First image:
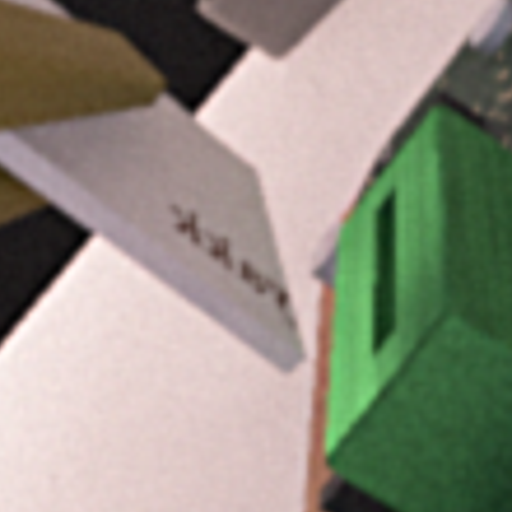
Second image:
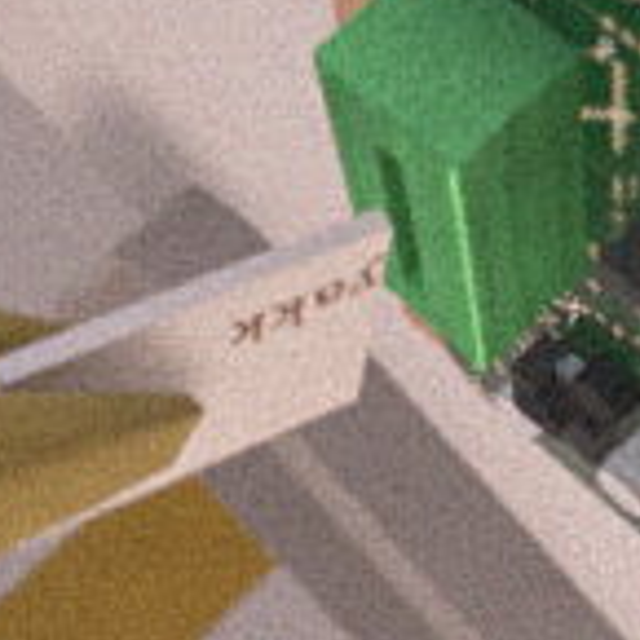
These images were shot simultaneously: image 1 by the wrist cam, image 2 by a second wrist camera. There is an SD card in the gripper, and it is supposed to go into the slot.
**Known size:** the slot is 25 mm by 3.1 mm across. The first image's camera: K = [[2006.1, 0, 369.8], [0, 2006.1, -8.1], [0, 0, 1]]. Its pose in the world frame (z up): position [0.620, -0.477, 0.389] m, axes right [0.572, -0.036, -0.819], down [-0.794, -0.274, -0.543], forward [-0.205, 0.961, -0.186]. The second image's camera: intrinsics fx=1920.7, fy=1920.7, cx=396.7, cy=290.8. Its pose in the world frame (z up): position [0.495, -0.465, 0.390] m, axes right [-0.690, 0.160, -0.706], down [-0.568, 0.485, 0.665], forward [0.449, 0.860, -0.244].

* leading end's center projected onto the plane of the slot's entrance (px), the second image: (436,244)
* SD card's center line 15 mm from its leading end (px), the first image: (140,164)
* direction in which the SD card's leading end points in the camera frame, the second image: [0.85, -0.36, 0.39]
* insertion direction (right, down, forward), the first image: [0.82, 0.54, 0.19]
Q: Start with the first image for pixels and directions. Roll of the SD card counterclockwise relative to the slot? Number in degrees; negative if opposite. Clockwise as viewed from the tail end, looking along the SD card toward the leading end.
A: 0
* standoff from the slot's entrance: 7.9 mm
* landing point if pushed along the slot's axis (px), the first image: (354,318)
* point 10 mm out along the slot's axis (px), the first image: (281,200)
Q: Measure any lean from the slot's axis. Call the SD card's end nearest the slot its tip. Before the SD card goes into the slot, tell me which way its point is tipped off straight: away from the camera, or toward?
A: Away
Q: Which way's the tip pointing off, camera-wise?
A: Away from the camera.
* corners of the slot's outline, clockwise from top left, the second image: (373,140), (401,164), (429,302), (404,281)
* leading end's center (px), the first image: (272,267)
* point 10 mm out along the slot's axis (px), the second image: (318,306)
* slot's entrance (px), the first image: (384,265)
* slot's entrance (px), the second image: (403,227)
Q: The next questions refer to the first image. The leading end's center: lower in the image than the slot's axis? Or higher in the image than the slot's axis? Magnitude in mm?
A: 4.8 mm lower
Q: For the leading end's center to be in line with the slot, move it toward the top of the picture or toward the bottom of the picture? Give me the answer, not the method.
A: up
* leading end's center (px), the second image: (368,308)
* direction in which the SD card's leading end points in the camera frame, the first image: [0.63, 0.59, 0.51]
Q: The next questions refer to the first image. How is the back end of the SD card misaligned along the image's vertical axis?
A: Tilted up
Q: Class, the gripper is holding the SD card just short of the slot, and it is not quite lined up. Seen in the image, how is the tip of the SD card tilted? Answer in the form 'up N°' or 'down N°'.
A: down 5°
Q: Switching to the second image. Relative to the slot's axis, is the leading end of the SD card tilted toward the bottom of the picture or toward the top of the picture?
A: down
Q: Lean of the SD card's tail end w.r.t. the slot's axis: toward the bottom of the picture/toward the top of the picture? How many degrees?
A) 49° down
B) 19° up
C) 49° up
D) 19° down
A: B
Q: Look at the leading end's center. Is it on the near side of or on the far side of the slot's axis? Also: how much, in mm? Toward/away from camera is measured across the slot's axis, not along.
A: 3.9 mm to the near side
